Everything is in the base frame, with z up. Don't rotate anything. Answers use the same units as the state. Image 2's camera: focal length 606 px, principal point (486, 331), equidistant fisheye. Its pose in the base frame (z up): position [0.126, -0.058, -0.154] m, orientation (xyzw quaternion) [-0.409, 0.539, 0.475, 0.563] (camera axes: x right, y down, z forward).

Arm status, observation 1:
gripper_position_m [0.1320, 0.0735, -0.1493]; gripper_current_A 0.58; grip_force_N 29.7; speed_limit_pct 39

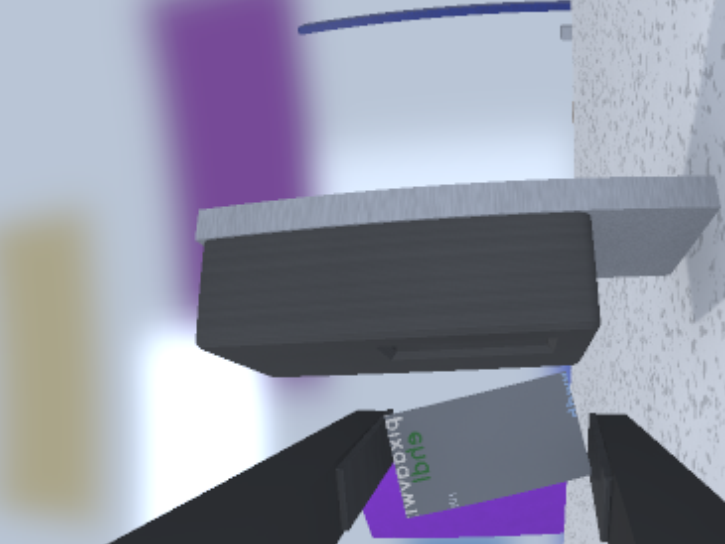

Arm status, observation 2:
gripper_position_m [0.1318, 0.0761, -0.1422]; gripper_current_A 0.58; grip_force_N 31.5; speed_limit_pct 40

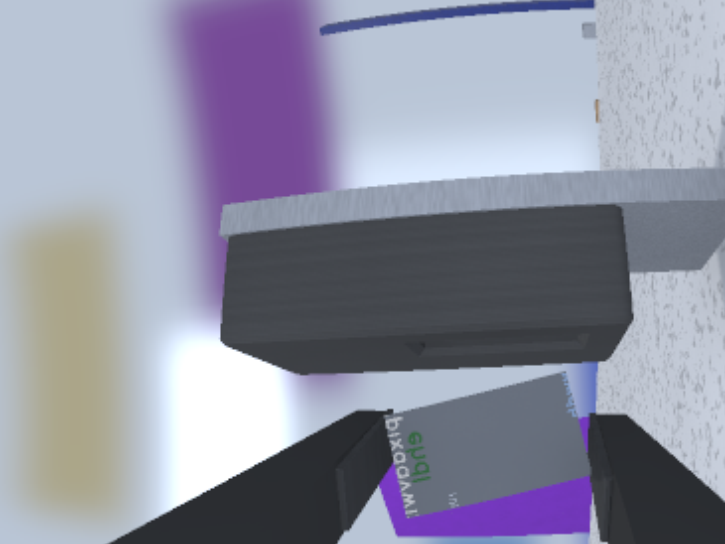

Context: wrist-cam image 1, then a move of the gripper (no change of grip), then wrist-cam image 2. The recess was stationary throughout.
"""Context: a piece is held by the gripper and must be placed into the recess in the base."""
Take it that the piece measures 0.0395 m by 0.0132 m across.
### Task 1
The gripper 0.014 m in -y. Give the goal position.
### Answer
[0.1318, 0.0621, -0.1422]
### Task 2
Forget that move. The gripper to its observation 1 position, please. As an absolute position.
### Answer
[0.1320, 0.0735, -0.1493]
